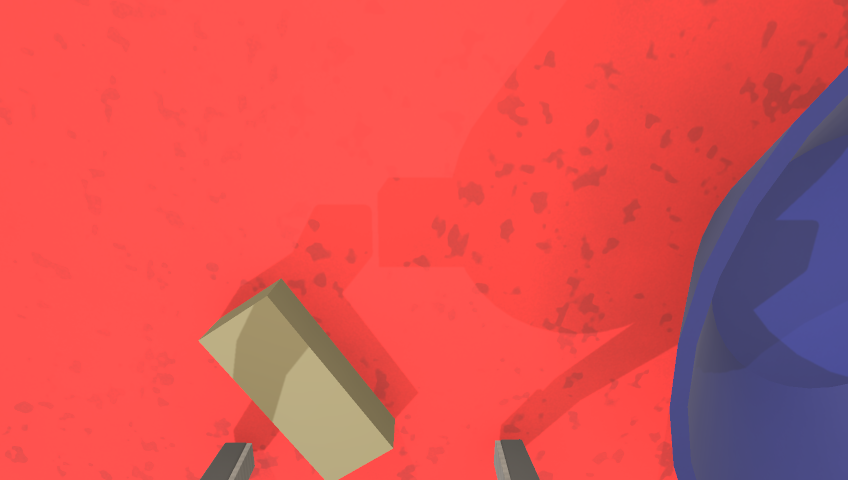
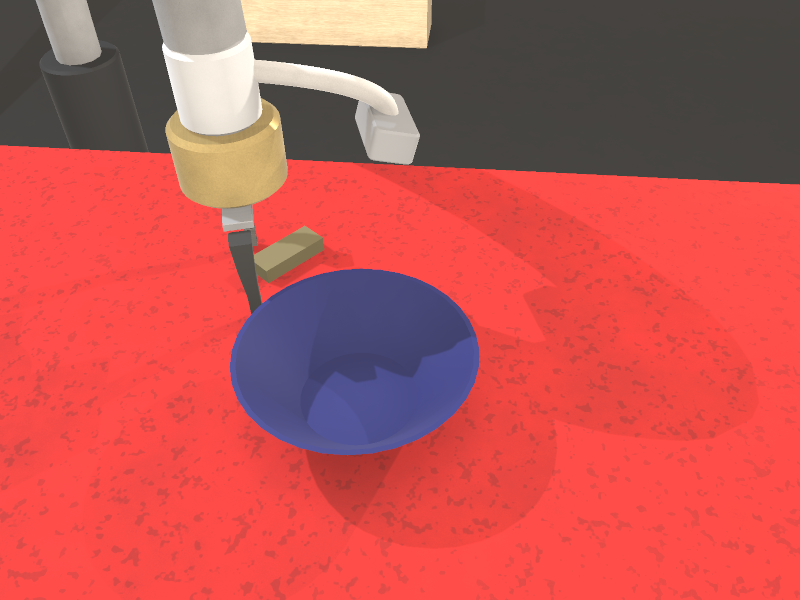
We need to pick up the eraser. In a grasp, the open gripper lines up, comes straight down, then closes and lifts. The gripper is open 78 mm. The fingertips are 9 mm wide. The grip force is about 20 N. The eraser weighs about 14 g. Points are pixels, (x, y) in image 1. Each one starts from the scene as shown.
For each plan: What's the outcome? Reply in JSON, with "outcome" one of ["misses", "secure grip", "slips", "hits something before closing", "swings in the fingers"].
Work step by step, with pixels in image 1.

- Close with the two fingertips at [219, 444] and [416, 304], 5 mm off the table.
Way in: clear.
The fingers overlap it by 8 mm from their tips.
Width at the pads: 23 mm
Once gripped, the pads press on it head-on.
Weight: about 14 g
Center of mass: [305, 383], 1 mm horizontally from the middle of where it's gripped
The pads can hold that.
Answer: {"outcome": "secure grip"}

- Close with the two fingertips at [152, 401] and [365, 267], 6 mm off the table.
Way in: clear.
The fingers overlap it by 7 mm from their tips.
Width at the pads: 23 mm
Once gripped, the pads press on it head-on.
Weight: about 14 g
Center of mass: [305, 383], 20 mm horizontally from the middle of where it's gripped
The pads can hold that.
Answer: {"outcome": "secure grip"}

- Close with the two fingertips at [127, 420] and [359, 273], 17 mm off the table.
Way in: clear.
Between the pads: nothing. They close 4 mm short of it.
Answer: {"outcome": "misses"}

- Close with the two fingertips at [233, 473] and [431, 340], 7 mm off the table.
Way in: clear.
The fingers overlap it by 6 mm from their tips.
Width at the pads: 23 mm
Once gripped, the pads press on it head-on.
Weight: about 14 g
Center of mass: [305, 383], 11 mm horizontally from the middle of where it's gripped
The pads can hold that.
Answer: {"outcome": "secure grip"}

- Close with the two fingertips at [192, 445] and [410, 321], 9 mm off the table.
Way in: clear.
The fingers overlap it by 4 mm from their tips.
Width at the pads: 23 mm
Once gripped, the pads press on it head-on.
Weight: about 14 g
Center of mass: [305, 383], 2 mm horizontally from the middle of where it's gripped
The pads can hold that.
Answer: {"outcome": "secure grip"}

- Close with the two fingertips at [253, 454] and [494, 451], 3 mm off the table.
Way in: clear.
The fingers overlap it by 10 mm from their tips.
They meet a corner or a slope.
That's too steep for friction to hold.
Answer: {"outcome": "slips"}
